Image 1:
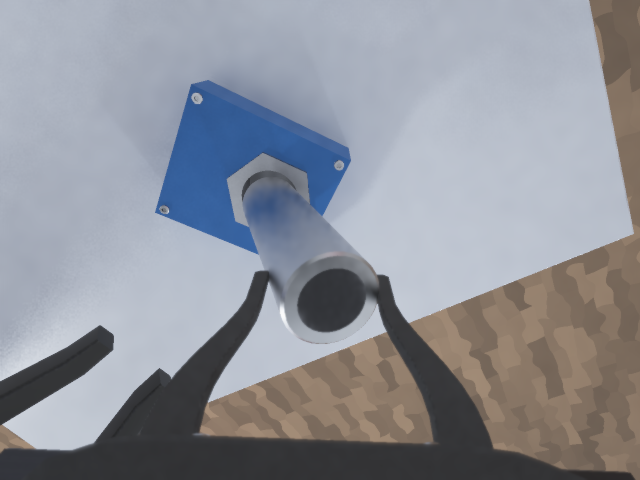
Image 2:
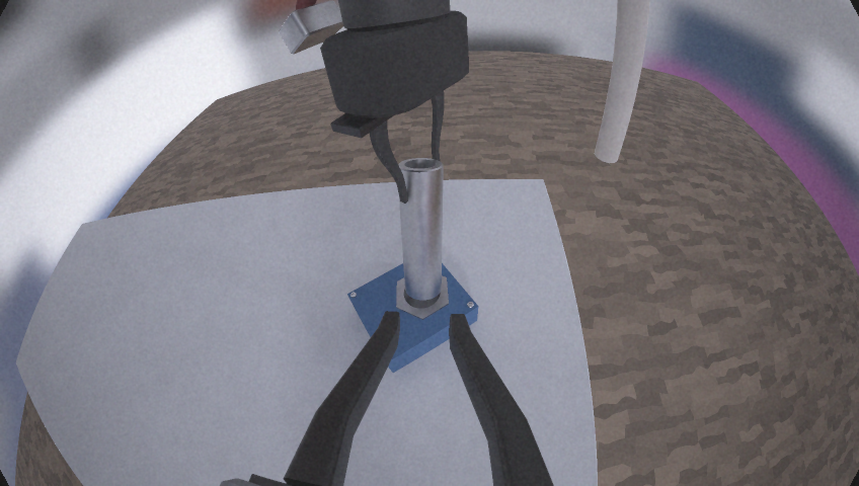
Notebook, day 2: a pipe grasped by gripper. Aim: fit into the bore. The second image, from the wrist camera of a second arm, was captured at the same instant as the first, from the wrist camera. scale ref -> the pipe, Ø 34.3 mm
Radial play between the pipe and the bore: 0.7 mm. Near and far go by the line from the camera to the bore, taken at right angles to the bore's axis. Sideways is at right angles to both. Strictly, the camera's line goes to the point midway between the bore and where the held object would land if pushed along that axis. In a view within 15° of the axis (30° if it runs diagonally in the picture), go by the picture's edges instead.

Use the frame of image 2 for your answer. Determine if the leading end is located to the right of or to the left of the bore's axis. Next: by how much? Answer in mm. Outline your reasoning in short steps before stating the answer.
Leading end at [423, 287], bore at [421, 292]
Gap along the axis ≈ 7.0 mm
Pushed straight in, it lands at [424, 291]
Its miss has a component of 2.2 px to the right
Scale that way ≈ 1.04 px/mm
Offset = 2.2 / 1.04 = 2.1 mm
=> 2.1 mm right

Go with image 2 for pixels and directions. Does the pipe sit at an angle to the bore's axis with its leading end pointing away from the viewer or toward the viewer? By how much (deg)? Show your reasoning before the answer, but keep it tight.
Leading end at [423, 287]
50 mm back along its center line: [422, 243]
If it were straight, that would be at [416, 256]
The difference has a component of 13.5 px away from the viewer
At about 0.93 px/mm, that's 13.5 / 0.93 = 14.5 mm
Its back end leans asin(14.5 / 50) = 17° that way, so its leading end points toward the viewer
=> 17° toward

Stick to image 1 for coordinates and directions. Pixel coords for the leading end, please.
[270, 204]

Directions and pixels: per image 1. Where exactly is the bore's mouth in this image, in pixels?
[269, 198]

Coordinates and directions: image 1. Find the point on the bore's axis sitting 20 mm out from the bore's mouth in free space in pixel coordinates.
[264, 210]

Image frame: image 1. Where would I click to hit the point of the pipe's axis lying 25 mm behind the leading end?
[278, 216]

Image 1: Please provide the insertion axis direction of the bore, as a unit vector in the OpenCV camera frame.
[0.02, -0.46, 0.89]

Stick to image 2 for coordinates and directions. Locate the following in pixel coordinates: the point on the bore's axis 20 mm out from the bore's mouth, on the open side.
[419, 281]

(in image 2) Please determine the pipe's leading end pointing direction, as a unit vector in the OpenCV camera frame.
[0.01, 0.85, 0.53]

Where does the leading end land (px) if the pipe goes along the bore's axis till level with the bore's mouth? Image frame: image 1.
[272, 200]

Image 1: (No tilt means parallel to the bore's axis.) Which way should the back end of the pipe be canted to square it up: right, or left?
It should be canted left.

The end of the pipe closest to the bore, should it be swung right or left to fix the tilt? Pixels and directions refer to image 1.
It should be swung right.
